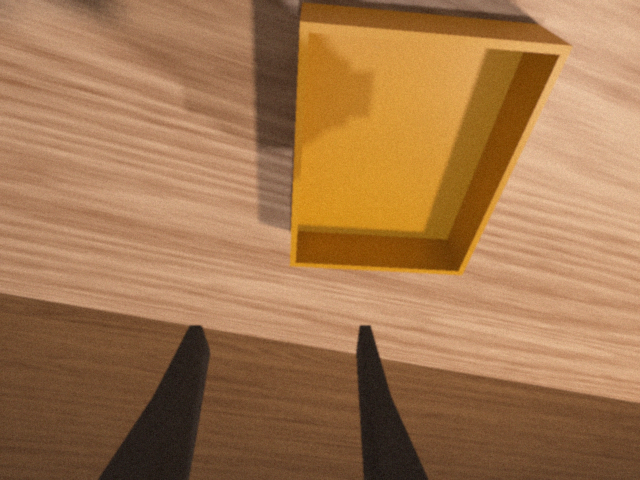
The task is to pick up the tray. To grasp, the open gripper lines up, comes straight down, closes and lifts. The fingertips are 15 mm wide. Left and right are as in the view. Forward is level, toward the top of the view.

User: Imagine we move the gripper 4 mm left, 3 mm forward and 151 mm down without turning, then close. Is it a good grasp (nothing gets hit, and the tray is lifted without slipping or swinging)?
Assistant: Yes.

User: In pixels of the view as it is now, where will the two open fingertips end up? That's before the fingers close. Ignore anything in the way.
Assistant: [253, 110] and [331, 110]

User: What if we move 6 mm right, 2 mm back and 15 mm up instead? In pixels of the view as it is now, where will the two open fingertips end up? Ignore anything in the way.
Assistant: [217, 387] and [382, 387]

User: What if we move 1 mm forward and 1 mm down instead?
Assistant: [206, 333] and [357, 333]

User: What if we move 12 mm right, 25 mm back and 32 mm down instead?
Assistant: [264, 304] and [376, 304]

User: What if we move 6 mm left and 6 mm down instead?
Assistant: [192, 321] and [338, 321]
